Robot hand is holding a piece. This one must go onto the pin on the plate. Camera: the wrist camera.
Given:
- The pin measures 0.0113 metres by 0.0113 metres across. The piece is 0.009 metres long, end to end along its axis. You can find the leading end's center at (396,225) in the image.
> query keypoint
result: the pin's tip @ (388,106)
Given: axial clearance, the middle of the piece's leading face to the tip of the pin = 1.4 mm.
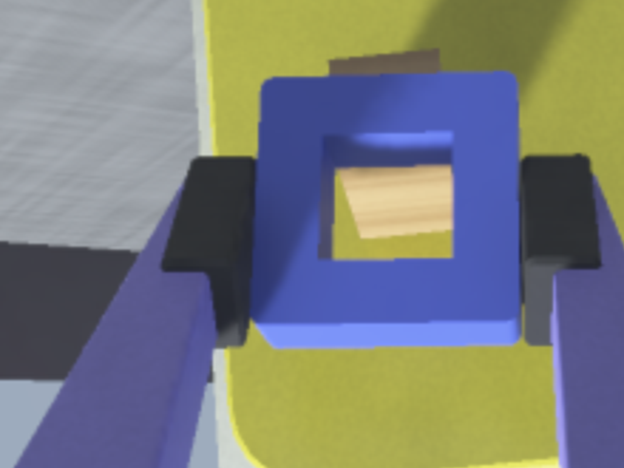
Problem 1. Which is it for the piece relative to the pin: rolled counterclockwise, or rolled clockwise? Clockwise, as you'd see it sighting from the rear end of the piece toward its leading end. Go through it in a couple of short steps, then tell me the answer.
Across its leading end, its midline runs from (272,228) to (520,223)
Matched to the pin, that would run from (272,240) to (520,211)
So it's rolled about 6° clockwise
Answer: Clockwise
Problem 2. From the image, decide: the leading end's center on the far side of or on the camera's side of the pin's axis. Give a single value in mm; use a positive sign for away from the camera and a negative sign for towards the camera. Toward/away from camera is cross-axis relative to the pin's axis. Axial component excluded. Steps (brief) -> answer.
Leading end at (396,225), pin at (388,106)
Gap along the axis ≈ 1.4 mm
Pushed straight on, it lands at (397,229)
Its miss has a component of 122.4 px towards the camera
Scale that way ≈ 9.57 px/mm
Offset = 122.4 / 9.57 = 12.8 mm
Answer: -12.8
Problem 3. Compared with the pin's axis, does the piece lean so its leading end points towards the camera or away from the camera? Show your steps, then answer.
If it were straight, the piece would be seen about 16° from end-on
It's seen about 20° from end-on
Its rear end leans 20 - 16 = 4° away from the camera, so its leading end points towards the camera
Answer: Towards
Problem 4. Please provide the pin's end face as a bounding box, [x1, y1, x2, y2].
[327, 48, 449, 165]
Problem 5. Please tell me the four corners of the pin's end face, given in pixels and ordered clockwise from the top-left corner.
(327,59), (438,48), (449,153), (336,165)
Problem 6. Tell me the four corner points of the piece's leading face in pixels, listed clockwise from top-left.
(277,113), (519,107), (522,345), (267,349)
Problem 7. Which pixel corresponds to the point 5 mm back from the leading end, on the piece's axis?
(390,209)
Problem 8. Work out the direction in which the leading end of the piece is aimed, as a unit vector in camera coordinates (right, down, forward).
[0.06, 0.32, 0.95]
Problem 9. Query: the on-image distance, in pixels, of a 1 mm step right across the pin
9.9
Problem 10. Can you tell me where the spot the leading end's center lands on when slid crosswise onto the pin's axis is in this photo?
(387,101)
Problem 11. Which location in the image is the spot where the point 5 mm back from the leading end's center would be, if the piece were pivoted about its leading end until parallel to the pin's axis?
(393,211)
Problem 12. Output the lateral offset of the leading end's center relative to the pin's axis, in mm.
12.9 mm
